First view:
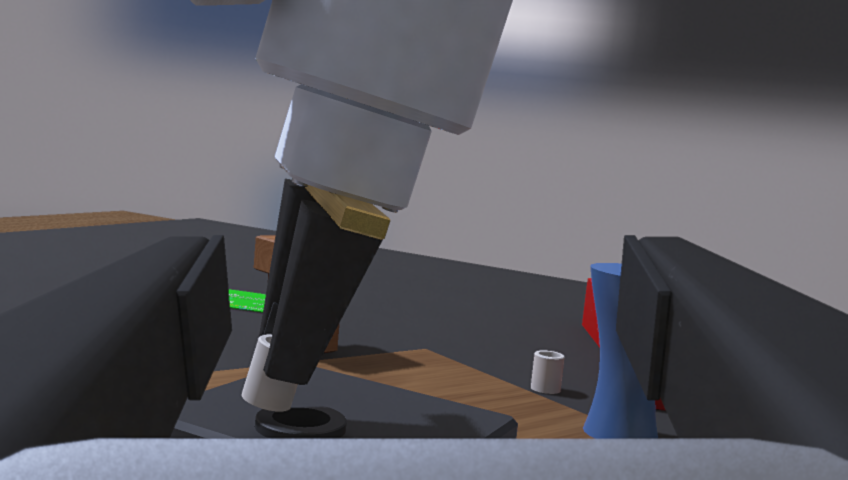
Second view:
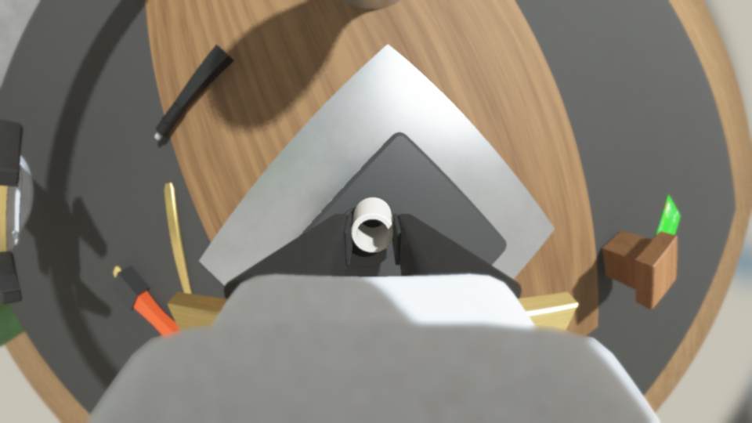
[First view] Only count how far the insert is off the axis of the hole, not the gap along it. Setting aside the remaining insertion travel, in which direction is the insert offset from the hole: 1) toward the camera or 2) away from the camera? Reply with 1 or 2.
2

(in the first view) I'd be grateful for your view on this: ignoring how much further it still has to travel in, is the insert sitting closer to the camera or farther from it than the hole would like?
farther

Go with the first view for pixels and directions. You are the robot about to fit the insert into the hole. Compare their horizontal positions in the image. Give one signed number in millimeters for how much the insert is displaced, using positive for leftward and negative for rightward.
+11 mm

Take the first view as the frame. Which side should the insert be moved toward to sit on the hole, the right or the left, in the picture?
right

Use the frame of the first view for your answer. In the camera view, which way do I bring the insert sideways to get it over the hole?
To the right

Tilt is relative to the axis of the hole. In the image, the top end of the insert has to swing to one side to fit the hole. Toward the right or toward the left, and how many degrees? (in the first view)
Toward the left, 12°

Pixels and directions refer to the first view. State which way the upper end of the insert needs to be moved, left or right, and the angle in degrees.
Left, 12 degrees

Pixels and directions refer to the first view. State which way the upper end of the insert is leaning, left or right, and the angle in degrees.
Right, 12 degrees
